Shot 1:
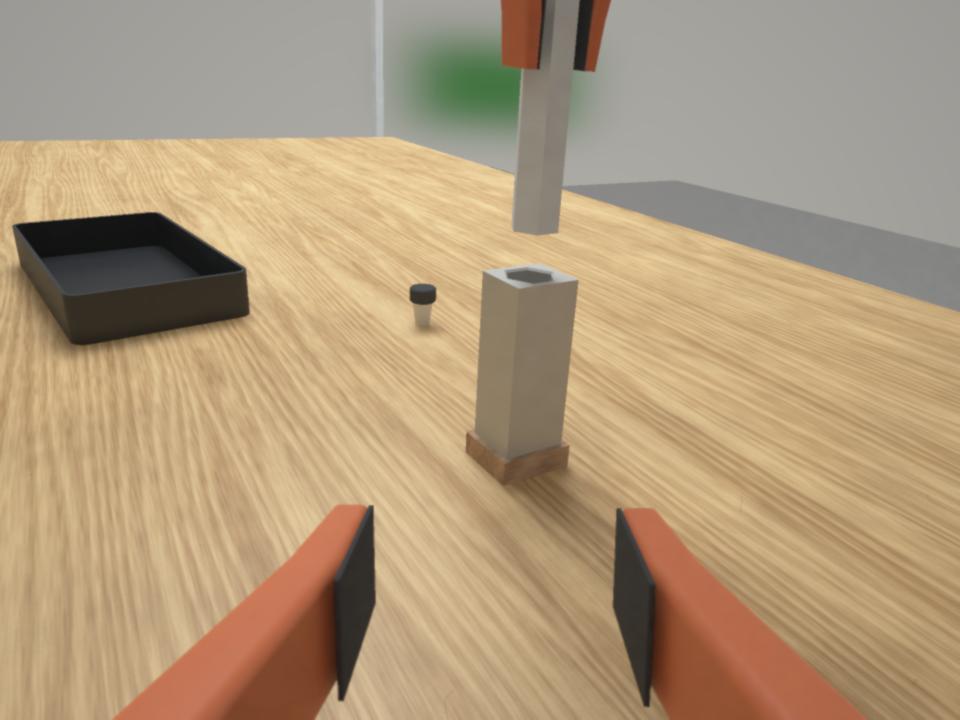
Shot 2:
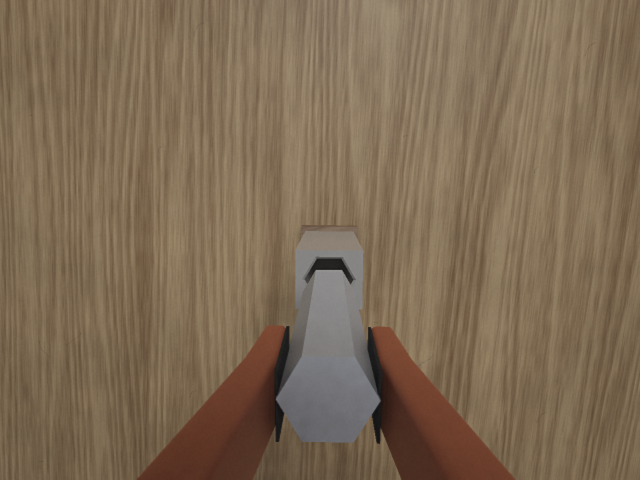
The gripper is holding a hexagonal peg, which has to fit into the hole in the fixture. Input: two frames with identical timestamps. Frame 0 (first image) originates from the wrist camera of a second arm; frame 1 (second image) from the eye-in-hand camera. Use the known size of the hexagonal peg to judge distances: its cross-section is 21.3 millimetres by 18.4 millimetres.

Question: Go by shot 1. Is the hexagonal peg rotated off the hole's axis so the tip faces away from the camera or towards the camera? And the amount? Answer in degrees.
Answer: towards, 0.1°

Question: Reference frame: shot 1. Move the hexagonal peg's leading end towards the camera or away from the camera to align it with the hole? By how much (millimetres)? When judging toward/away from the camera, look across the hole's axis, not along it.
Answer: away, 0.4 mm

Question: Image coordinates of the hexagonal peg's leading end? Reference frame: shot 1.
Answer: [534, 229]

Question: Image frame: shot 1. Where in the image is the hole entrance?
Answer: [530, 275]

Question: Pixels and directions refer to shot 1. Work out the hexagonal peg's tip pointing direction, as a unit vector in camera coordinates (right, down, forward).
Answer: [-0.05, 0.92, 0.39]

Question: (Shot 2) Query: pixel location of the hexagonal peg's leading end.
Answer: [328, 292]

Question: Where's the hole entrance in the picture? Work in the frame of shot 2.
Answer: [329, 280]

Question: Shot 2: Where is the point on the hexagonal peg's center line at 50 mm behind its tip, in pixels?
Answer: [328, 335]

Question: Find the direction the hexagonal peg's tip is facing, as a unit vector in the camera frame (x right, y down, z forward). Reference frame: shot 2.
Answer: [0.02, -0.13, 0.99]

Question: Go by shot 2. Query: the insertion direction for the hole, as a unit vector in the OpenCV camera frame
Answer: [0.02, -0.13, 0.99]

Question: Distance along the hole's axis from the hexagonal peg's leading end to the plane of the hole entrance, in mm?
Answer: 19.8 mm

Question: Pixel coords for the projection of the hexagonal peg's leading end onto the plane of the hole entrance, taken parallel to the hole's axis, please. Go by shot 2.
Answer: [328, 281]

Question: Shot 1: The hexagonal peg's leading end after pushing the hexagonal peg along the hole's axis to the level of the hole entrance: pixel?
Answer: [530, 275]

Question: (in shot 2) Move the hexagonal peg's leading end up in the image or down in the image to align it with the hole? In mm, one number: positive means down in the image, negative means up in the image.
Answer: -0.5

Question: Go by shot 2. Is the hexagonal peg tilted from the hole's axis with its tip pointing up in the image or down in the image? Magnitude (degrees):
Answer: down, 0.1°
